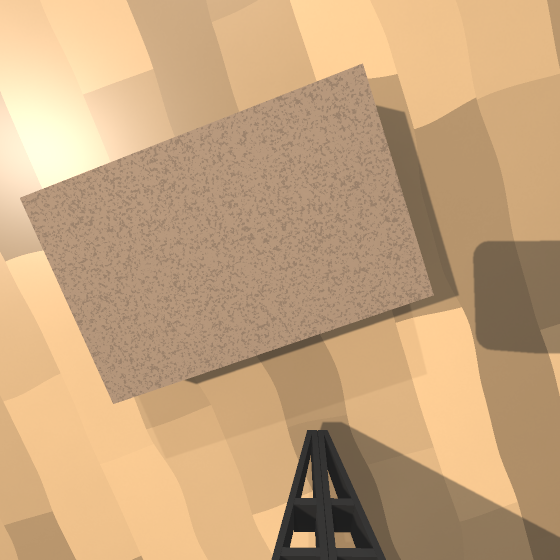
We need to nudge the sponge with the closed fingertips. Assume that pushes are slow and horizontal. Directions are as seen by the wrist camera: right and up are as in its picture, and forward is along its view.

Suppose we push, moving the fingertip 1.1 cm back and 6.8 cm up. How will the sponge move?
It slides, and turns counterclockwise by about 25° (seen from above).
